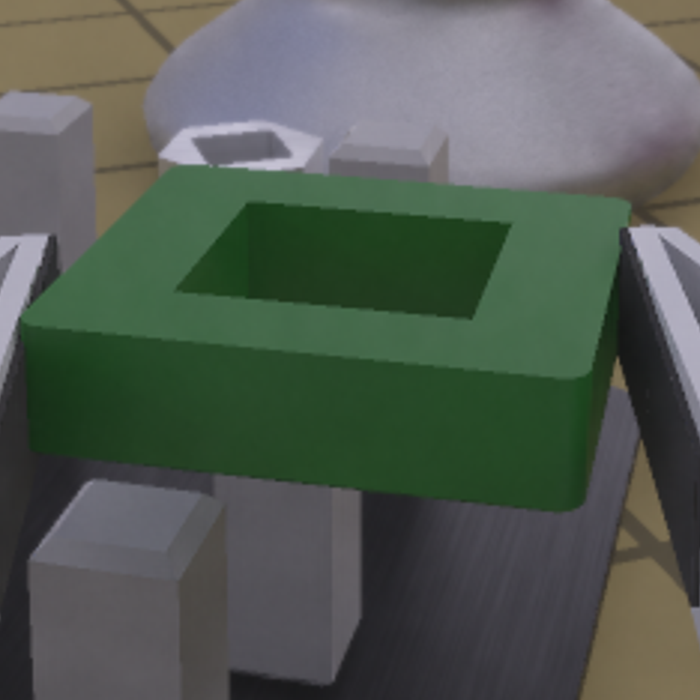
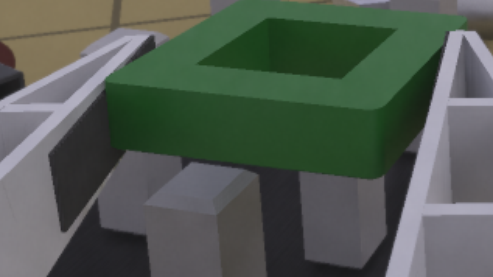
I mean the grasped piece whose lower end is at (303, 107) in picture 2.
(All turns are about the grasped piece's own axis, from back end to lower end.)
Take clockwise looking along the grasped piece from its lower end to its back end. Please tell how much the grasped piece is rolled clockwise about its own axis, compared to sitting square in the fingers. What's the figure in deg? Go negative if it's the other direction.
-12
